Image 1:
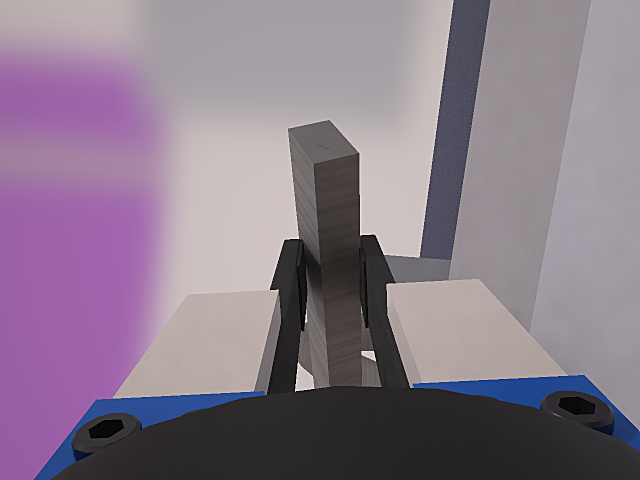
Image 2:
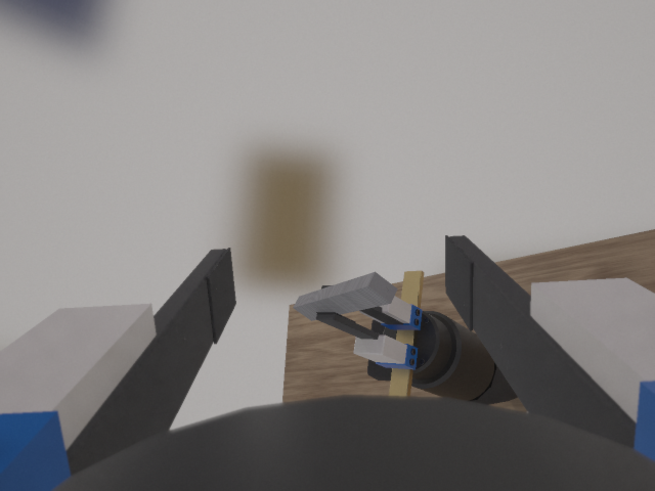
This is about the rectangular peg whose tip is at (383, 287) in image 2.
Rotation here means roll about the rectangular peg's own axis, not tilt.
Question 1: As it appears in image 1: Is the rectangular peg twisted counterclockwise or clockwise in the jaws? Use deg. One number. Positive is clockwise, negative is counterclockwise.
-19
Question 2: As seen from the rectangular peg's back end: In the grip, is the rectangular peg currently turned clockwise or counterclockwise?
Counterclockwise
